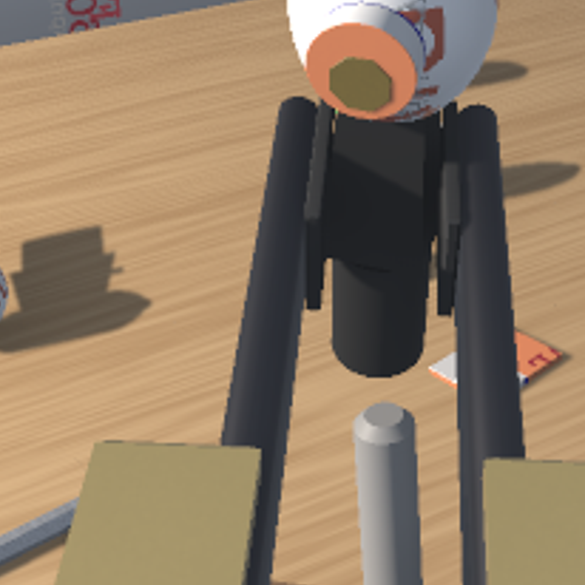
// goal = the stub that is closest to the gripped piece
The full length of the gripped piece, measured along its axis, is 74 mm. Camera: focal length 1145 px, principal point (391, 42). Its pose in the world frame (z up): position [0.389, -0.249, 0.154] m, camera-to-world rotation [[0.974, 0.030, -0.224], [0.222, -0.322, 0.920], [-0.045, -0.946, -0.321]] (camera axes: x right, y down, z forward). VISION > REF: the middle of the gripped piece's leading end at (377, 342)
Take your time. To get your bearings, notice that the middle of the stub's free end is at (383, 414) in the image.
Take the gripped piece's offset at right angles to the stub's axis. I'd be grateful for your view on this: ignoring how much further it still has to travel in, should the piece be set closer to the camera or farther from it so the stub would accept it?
farther
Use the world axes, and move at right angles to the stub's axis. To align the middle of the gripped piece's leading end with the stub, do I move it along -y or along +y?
+y
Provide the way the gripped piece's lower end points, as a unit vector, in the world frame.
[-0.14, 0.23, -0.96]
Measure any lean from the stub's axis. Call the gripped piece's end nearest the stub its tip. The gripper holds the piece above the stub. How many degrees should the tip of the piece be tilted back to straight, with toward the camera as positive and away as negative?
+15.3°
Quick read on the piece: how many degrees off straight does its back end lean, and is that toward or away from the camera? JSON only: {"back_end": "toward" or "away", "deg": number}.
{"back_end": "toward", "deg": 15.3}
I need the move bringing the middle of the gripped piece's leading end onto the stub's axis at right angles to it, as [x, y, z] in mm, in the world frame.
[-0.7, 3.4, 0.0]
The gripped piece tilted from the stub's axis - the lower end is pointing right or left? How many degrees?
left, 4.0°
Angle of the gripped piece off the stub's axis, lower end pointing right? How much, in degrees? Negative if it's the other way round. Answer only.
-4.0
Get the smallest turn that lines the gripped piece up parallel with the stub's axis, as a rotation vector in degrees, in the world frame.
[-14, -8, 0]
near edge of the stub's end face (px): (384, 427)
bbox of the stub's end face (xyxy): [364, 402, 403, 427]
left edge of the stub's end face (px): (363, 415)
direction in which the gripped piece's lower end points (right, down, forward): [-0.04, 0.83, 0.56]
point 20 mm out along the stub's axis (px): (377, 306)
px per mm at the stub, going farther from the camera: 3.9
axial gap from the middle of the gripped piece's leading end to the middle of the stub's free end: 15.8 mm
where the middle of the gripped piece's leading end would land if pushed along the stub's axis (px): (382, 428)
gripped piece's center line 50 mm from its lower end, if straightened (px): (360, 34)
